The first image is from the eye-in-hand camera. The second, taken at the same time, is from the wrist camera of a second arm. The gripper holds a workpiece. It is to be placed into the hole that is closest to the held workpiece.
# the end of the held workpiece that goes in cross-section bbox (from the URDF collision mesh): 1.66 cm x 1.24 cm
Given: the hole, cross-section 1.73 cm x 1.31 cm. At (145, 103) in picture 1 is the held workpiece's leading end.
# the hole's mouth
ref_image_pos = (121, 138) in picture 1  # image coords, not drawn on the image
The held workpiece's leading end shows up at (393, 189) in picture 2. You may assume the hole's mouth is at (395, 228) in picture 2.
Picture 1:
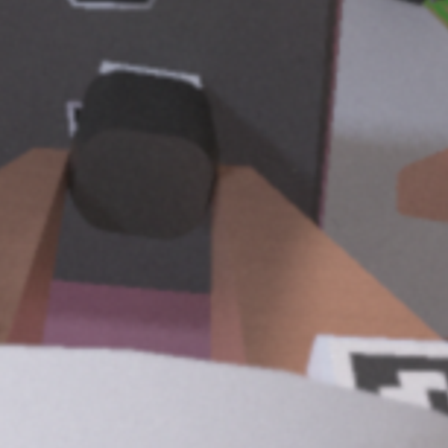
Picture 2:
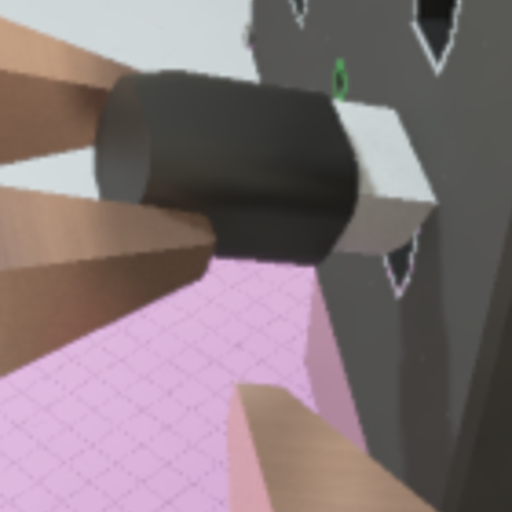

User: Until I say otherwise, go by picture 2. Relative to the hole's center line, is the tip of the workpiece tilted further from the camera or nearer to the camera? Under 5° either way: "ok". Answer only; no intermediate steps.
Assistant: Further
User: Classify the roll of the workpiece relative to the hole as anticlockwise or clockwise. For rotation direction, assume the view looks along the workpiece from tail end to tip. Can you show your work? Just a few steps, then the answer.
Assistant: Across its tip, its midline runs from (370, 222) to (416, 155)
Matched to the hole, that would run from (373, 228) to (413, 149)
So it's rolled about 10° clockwise
Answer: Clockwise
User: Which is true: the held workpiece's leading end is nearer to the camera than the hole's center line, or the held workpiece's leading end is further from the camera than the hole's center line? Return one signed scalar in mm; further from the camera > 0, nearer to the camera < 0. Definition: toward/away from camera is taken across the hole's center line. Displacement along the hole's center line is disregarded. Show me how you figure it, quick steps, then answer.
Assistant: Picture 2: tip at (393, 189), hole at (395, 228)
Picture 1: tip at (145, 103), hole at (121, 138)
Let g be the gap along the axis, d the offset away from picture 2's camera, and s the offset downward in picture 2
s ≈ -5.1 mm
In picture 2 it looks 0.1 mm out along the axis: 0.97 g + 0.26 d = 0.1
In picture 1 it looks 1.9 mm across the axis (right is positive): -0.58 d + 0.82 s = 1.9
Solving: g = 2.9 mm, d = -10.5 mm
Answer: -10.5
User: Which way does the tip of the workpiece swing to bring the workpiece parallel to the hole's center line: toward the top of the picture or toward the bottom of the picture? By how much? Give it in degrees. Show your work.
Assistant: Tip at (393, 189)
30 mm back along its center line: (181, 163)
If it were straight, that would be at (161, 199)
The difference has a component of 33.1 px toward the top of the picture
At about 8.21 px/mm, that's 33.1 / 8.21 = 4.0 mm
Its tail end leans asin(4.0 / 30) = 8° that way, so its tip points toward the bottom of the picture
Answer: Up, 8°
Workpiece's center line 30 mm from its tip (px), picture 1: (143, 164)
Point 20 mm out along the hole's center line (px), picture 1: (97, 209)
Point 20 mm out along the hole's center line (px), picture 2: (251, 234)
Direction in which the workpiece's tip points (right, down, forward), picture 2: [0.91, 0.05, 0.42]
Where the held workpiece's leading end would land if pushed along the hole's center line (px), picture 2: (415, 188)
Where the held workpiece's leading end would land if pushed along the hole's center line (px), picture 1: (148, 93)
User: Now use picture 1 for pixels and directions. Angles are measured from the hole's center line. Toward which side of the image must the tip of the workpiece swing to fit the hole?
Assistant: Right
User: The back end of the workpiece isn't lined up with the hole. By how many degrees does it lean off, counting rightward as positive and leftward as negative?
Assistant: +4°
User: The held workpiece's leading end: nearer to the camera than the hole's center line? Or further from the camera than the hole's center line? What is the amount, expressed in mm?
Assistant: Nearer, 11.5 mm
